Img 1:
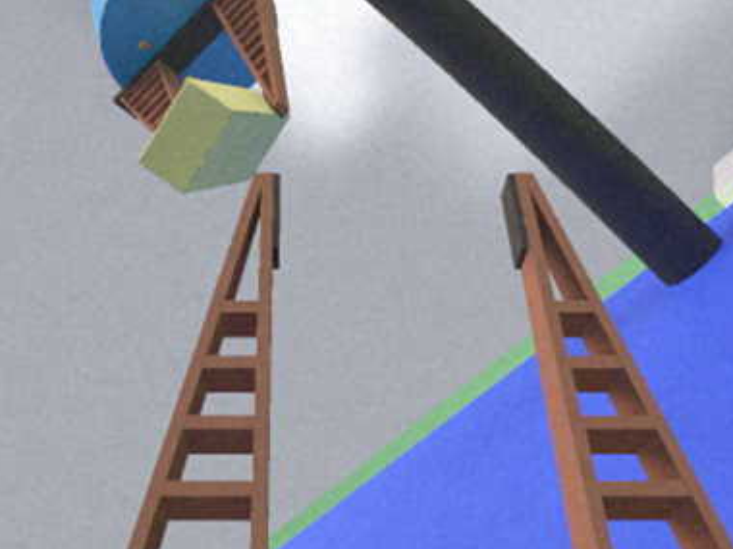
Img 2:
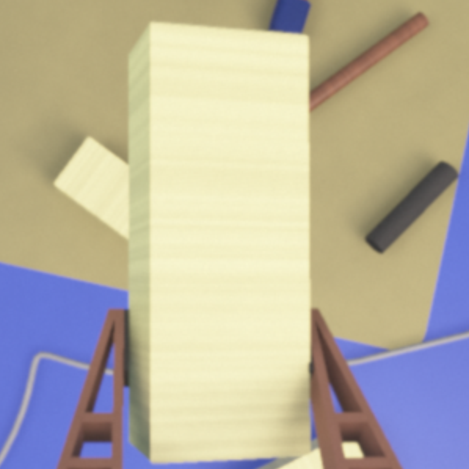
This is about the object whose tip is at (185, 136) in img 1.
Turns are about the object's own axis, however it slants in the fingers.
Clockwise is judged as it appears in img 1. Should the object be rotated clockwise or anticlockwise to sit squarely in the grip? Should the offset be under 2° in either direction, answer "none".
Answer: clockwise

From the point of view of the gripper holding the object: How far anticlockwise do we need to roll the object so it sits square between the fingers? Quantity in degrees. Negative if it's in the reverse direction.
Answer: 12.9
